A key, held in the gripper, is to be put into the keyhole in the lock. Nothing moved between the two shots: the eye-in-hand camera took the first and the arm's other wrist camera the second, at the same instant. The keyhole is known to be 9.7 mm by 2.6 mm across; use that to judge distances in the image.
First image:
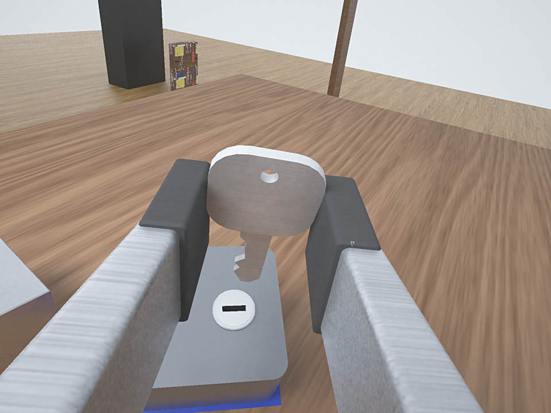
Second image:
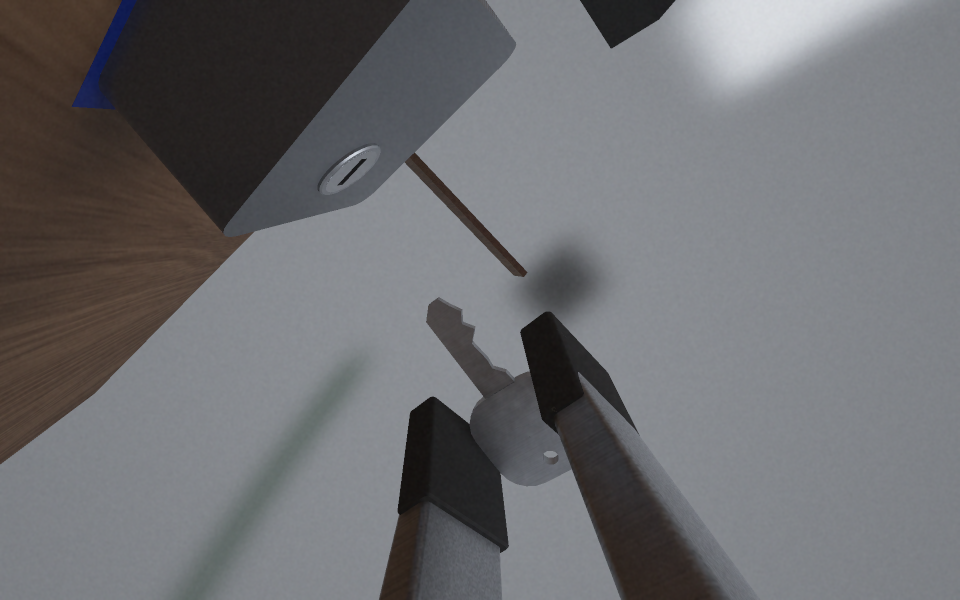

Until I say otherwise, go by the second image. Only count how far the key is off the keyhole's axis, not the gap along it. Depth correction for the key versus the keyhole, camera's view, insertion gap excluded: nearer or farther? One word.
farther
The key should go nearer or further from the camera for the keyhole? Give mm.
Further, 5.1 mm.
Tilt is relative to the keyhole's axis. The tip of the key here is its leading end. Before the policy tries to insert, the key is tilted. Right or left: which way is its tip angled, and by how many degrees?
Right, 1.7 degrees
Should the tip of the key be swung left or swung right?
It should be swung left.
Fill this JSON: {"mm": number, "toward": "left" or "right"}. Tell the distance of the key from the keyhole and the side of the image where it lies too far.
{"mm": 4.1, "toward": "left"}
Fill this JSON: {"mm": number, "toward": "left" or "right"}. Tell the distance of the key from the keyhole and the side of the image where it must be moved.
{"mm": 4.1, "toward": "right"}
